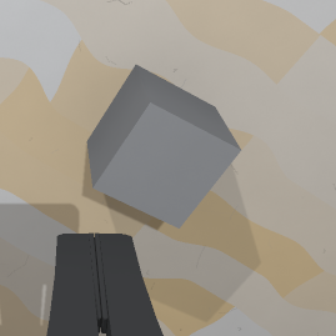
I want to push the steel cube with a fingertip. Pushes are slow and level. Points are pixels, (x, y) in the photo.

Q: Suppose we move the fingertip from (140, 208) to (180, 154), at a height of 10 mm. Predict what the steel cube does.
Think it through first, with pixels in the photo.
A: In the photo, it goes mostly up.
The center of mass is at (157, 145). Projected to the push's height, it's at (152, 132).
The push's line passes right of the center of mass.
Pushing up, right of the center of mass, turns it counterclockwise.
Answer: It slides, and turns counterclockwise by about 30° (seen from above).
